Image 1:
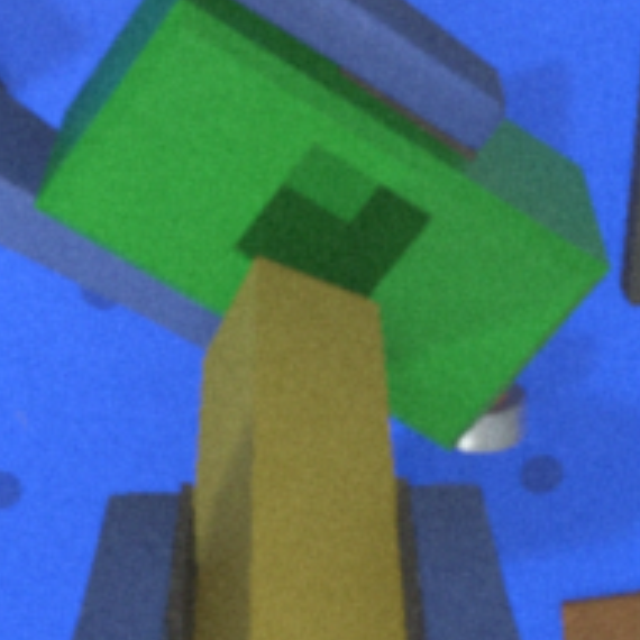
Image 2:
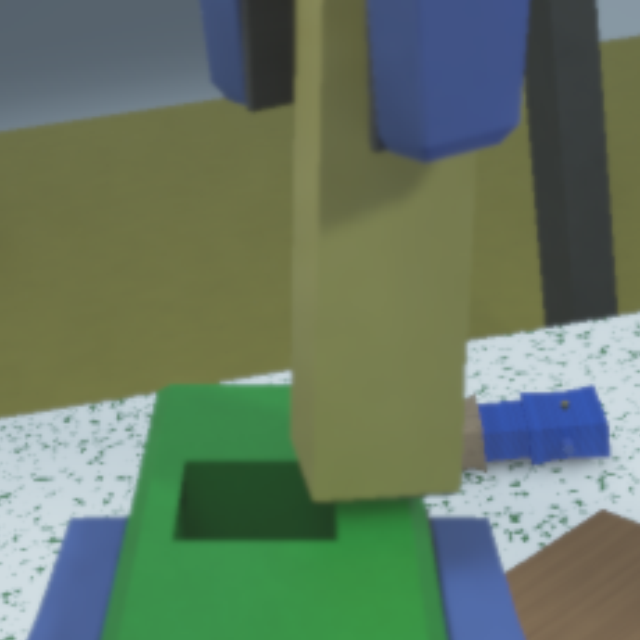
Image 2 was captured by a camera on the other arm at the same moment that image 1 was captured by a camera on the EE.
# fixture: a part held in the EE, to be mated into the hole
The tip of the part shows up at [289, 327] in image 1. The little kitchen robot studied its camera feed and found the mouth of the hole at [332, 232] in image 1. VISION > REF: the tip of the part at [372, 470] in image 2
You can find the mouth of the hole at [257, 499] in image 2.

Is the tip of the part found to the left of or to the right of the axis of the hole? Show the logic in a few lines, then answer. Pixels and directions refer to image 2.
Tip at [372, 470], hole at [257, 499]
Gap along the axis ≈ 1.7 mm
Pushed straight in, it lands at [371, 488]
Its miss has a component of 114.2 px to the right
Scale that way ≈ 11.95 px/mm
Offset = 114.2 / 11.95 = 9.6 mm
Final answer: Right
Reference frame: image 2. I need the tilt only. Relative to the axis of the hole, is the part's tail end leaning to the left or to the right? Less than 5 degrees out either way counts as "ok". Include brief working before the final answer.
Tip at [372, 470]
20 mm back along its center line: [378, 242]
If it were straight, that would be at [375, 245]
The difference has a component of 3.5 px to the right
At about 12.5 px/mm, that's 3.5 / 12.5 = 0.3 mm
Its tail end leans asin(0.3 / 20) = 1° that way, so its tip points to the left
Final answer: ok
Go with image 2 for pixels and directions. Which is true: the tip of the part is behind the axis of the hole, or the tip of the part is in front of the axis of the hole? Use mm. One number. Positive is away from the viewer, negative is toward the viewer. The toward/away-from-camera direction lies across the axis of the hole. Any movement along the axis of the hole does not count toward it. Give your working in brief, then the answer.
Image 2: tip at [372, 470], hole at [257, 499]
Image 1: tip at [289, 327], hole at [332, 232]
Let g be the gap along the axis, d the offset away from image 2's camera, and s the offset to the right in image 2
s ≈ 9.6 mm
In image 2 it looks 2.2 mm out along the axis: 0.87 g + 0.5 d - 0.02 s = 2.2
In image 1 it looks -3.9 mm across the axis (right is positive): 0.82 d - 0.57 s = -3.9
Solving: g = 1.6 mm, d = 1.9 mm
Final answer: 1.9
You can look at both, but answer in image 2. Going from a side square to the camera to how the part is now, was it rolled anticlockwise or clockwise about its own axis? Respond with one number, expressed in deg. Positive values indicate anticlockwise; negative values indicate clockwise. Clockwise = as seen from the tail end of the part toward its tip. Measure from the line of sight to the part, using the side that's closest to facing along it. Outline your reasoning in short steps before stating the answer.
Across its tip, its midline runs from [308, 473] to [434, 466]
Square to the camera, that would run from [307, 467] to [436, 472]
So it's rolled about 13° anticlockwise
Final answer: 13
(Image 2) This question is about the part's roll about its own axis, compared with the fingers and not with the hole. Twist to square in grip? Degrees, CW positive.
-27°
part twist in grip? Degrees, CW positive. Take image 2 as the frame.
+27°
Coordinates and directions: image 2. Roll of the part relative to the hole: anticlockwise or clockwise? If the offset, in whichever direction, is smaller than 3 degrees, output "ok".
Anticlockwise
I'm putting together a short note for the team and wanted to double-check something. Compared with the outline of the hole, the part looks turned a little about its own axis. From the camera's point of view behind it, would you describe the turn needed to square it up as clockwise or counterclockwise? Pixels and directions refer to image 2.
Clockwise
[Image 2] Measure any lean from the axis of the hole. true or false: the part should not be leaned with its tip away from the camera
false
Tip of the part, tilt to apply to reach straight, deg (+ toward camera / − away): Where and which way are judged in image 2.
-3°
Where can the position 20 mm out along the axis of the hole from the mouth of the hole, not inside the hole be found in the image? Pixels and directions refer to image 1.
[332, 354]
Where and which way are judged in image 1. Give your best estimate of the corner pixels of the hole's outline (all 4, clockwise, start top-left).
[313, 141], [434, 216], [350, 319], [231, 248]
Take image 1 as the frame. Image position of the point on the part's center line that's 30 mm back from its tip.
[292, 552]
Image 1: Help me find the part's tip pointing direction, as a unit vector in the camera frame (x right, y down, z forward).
[-0.01, -0.45, 0.89]
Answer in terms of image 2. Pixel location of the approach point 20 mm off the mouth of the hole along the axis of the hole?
[255, 274]
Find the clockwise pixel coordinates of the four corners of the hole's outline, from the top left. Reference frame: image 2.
[184, 461], [334, 461], [338, 541], [171, 541]
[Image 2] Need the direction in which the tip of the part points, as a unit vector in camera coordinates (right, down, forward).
[-0.01, 0.97, 0.26]
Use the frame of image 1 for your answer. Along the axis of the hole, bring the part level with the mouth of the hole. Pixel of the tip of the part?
[290, 317]
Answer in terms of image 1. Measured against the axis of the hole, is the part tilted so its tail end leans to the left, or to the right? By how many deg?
Right, 2 degrees
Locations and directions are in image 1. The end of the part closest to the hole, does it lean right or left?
It leans left.
